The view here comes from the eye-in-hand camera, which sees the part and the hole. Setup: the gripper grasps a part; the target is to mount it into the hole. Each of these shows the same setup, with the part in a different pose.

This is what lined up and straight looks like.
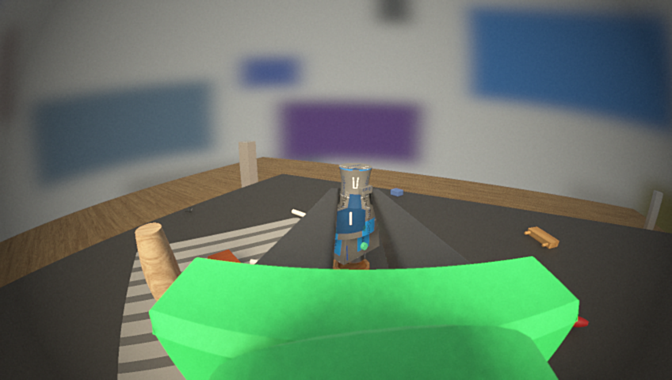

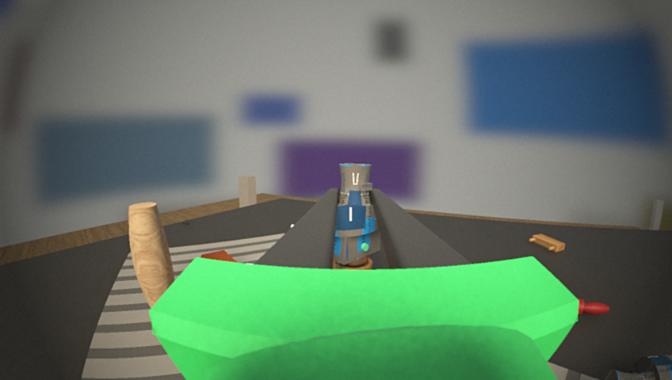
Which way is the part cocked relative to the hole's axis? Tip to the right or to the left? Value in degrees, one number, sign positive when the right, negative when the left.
0.0
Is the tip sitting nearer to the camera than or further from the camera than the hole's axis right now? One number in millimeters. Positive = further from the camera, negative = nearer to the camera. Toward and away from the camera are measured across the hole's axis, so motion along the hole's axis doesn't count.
0.5
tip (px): (352, 260)
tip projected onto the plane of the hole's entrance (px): (352, 260)

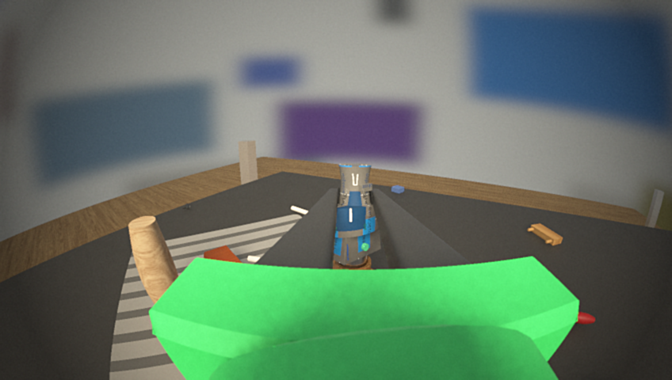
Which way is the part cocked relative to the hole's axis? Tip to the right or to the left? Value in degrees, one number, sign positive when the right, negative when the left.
0.9
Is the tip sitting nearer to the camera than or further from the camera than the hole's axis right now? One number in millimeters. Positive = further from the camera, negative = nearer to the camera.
-2.2
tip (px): (353, 259)
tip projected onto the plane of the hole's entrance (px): (353, 261)

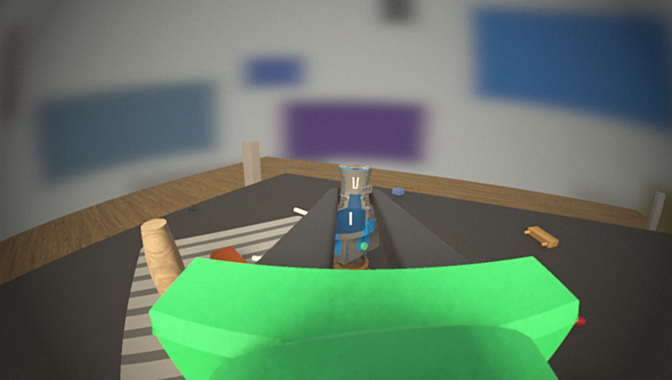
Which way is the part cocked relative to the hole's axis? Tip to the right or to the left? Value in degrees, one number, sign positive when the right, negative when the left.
0.0
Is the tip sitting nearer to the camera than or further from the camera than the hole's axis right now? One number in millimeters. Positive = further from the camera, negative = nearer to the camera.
-5.8
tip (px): (352, 256)
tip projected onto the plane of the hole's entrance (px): (352, 264)

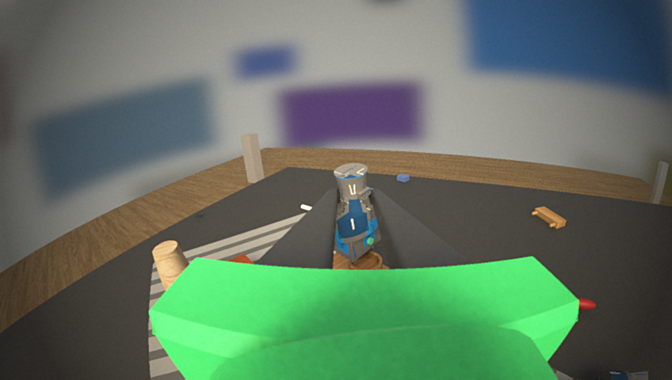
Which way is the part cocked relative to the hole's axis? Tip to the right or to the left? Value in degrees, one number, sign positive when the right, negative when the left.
3.7
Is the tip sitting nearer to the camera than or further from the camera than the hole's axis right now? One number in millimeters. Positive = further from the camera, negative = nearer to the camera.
5.8
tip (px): (361, 248)
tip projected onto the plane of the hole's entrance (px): (361, 256)

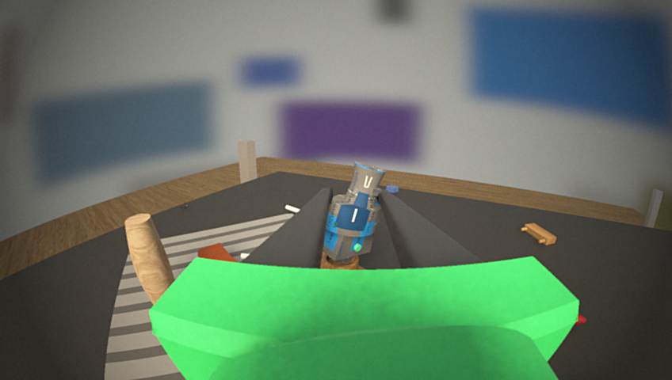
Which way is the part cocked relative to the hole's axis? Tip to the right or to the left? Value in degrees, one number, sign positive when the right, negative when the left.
-15.2
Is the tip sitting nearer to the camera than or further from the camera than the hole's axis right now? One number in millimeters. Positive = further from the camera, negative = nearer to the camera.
-3.6
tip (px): (341, 256)
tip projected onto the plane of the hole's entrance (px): (341, 259)

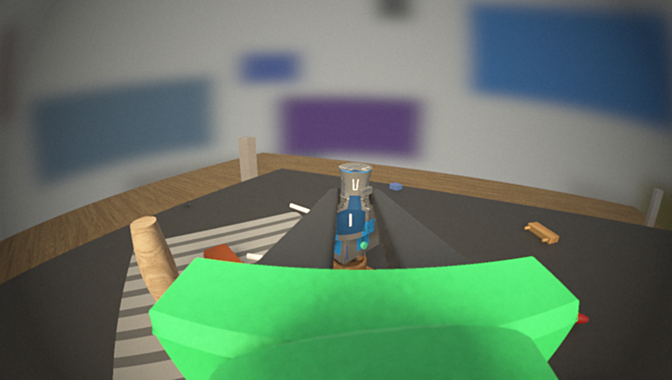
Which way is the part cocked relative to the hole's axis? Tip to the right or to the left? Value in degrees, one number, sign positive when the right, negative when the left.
0.0
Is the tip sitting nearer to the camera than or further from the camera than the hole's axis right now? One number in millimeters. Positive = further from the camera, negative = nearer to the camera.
3.3
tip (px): (352, 254)
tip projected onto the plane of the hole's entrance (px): (352, 256)

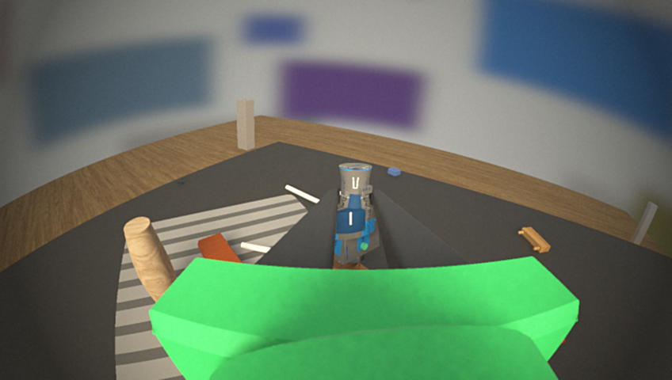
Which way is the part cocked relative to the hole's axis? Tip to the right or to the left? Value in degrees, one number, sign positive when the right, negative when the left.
5.1
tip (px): (352, 256)
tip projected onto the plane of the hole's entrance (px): (351, 260)
